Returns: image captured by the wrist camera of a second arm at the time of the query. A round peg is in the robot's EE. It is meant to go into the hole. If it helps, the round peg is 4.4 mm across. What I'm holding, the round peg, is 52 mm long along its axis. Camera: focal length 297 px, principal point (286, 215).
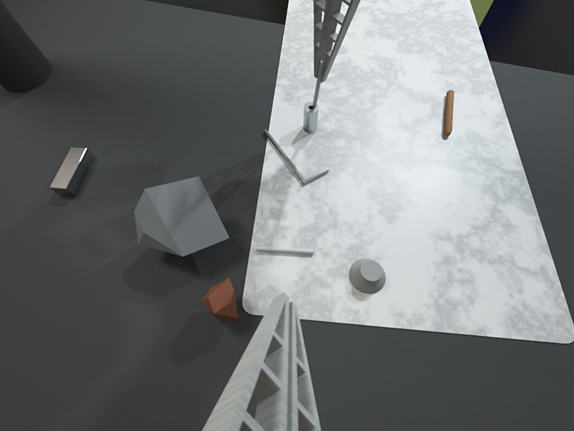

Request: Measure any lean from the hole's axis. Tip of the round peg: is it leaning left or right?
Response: Left.

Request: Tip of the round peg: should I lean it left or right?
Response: Right.

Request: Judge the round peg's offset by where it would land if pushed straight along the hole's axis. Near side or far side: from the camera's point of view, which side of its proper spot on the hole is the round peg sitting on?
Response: Far side

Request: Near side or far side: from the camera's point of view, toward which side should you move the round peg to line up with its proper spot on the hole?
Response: Near side

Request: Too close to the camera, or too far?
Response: Too far.

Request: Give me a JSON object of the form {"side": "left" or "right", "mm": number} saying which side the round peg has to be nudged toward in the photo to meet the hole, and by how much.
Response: {"side": "left", "mm": 3.4}

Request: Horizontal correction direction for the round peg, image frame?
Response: left
